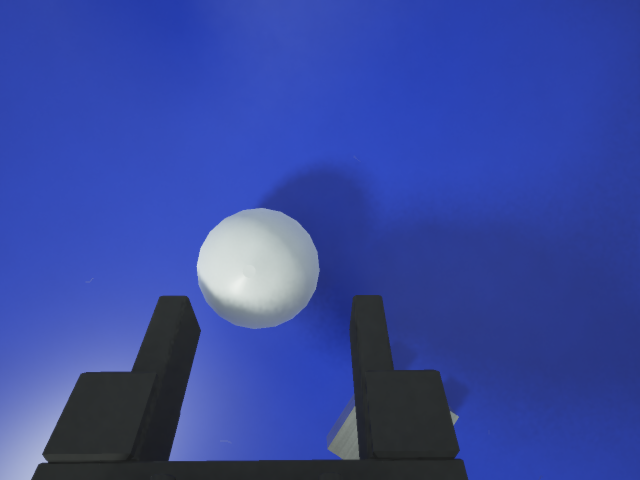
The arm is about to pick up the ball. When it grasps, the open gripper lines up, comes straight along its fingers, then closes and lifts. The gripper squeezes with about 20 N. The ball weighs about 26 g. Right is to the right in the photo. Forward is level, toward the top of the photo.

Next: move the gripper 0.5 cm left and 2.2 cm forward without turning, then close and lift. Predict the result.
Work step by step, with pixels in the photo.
Open fingertips: (180, 249) and (334, 248)
Their height above the table: 3.4 cm
Way in: clear.
The fingers overlap it by 1.8 cm from their tips.
Width at the pads: 4.1 cm
Once gripped, the pads press on it about 15° from head-on.
Weight: about 26 g
Center of mass: (259, 267)
The pads can hold that.
Answer: It's held firmly, and lifts cleanly.

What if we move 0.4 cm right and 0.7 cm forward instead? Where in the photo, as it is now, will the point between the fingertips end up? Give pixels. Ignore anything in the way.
(286, 292)

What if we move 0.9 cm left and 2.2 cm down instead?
(257, 304)

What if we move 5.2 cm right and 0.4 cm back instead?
(429, 326)

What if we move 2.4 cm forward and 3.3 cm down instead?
(282, 244)
